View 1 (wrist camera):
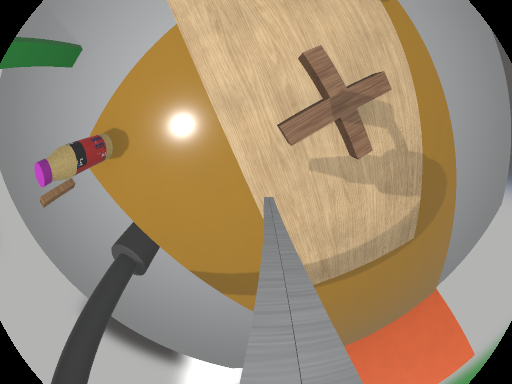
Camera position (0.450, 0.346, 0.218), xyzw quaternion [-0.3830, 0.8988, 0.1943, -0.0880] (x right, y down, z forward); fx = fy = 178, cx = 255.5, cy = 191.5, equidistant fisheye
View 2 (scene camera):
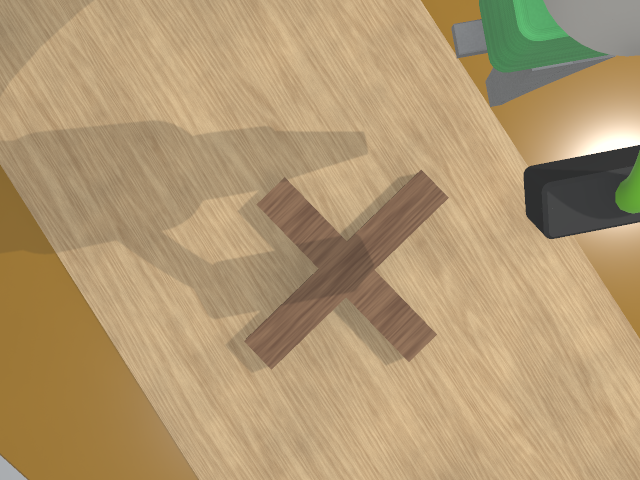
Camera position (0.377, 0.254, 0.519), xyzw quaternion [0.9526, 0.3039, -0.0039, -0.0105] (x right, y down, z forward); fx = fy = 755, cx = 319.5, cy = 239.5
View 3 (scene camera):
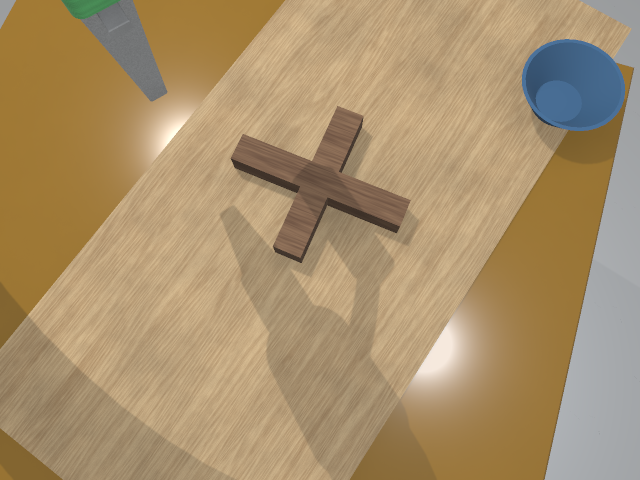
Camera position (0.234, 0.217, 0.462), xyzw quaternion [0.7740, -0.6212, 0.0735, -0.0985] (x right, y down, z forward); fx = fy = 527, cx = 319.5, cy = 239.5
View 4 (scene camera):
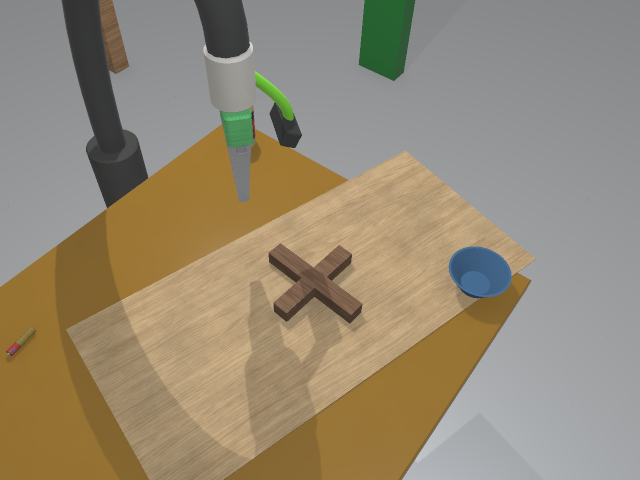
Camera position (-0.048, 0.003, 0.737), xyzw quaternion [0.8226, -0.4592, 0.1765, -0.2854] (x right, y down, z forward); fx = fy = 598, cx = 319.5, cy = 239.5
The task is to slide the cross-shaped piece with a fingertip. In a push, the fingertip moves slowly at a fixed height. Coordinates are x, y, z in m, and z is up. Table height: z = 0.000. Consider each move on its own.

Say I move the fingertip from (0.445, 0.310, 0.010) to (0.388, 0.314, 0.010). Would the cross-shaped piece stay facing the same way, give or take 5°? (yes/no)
no

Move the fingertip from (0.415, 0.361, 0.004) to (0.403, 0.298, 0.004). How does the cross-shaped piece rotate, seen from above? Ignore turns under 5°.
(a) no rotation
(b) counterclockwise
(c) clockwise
a

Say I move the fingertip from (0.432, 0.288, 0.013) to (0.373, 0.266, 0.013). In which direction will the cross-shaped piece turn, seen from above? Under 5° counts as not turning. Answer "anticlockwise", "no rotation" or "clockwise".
anticlockwise
